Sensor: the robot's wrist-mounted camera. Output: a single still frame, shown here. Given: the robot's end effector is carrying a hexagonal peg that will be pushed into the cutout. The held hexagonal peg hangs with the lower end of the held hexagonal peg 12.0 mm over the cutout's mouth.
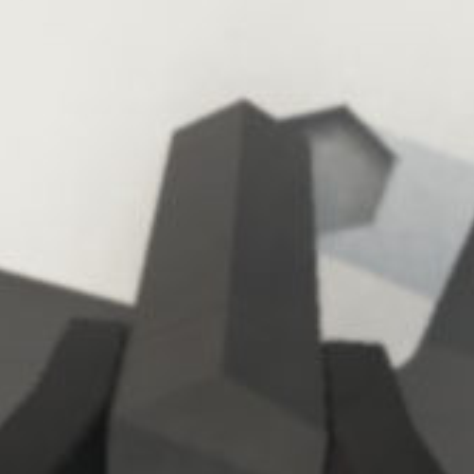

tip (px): [238, 172]
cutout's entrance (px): [320, 176]
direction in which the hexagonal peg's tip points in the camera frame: [0.12, -0.49, 0.86]
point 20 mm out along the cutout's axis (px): [323, 218]
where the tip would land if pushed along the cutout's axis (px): [240, 149]
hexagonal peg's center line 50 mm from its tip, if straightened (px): [227, 297]

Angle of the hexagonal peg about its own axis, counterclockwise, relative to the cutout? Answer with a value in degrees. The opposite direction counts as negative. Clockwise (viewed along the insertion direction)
12.4

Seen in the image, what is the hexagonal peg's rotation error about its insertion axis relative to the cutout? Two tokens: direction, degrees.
anticlockwise 12.4

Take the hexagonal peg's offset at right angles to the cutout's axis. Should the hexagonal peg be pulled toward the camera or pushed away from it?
pushed

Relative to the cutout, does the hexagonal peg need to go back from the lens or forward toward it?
Back from the lens, 6 mm.

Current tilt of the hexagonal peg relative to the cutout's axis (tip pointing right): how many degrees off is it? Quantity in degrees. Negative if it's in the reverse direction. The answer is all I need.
0.0

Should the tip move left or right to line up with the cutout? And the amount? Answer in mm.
right, 16 mm

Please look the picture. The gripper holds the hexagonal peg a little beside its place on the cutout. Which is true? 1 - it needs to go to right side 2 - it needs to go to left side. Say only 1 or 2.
1
